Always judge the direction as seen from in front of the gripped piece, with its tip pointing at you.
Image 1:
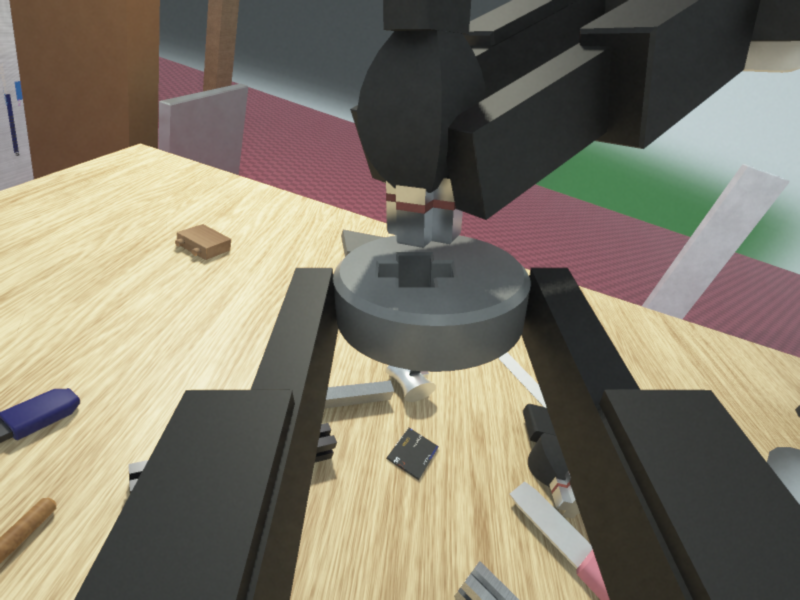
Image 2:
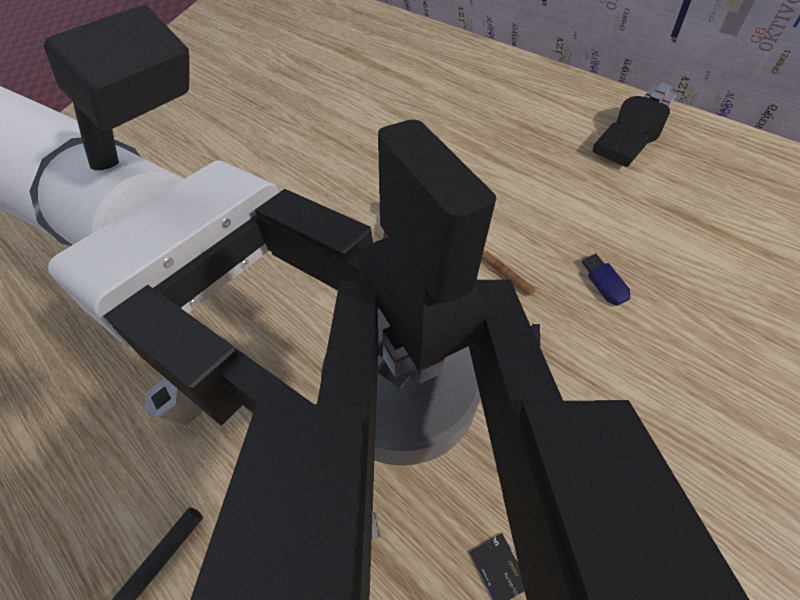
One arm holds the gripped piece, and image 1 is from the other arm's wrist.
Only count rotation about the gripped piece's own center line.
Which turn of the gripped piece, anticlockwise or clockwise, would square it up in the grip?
Anticlockwise

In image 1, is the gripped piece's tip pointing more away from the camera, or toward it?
Away
